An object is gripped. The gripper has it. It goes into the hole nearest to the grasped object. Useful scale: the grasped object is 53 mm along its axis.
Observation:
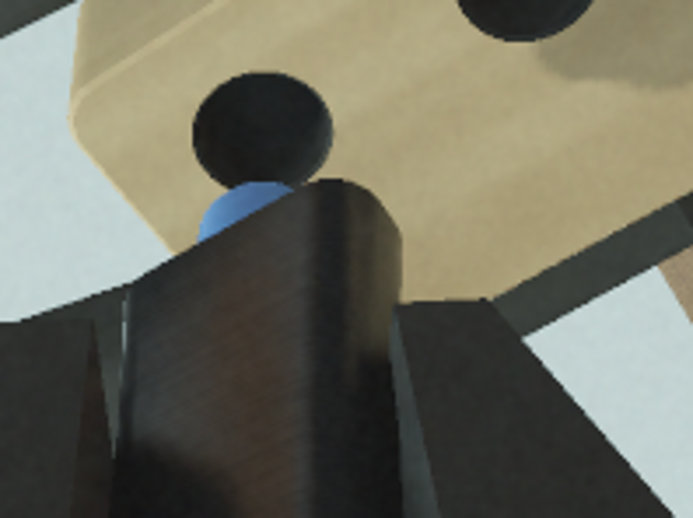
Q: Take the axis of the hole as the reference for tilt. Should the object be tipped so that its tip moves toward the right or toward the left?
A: Its tip should move toward the left.
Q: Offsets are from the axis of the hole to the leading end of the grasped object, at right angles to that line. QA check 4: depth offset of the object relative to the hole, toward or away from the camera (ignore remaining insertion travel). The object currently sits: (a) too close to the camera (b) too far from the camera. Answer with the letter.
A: a
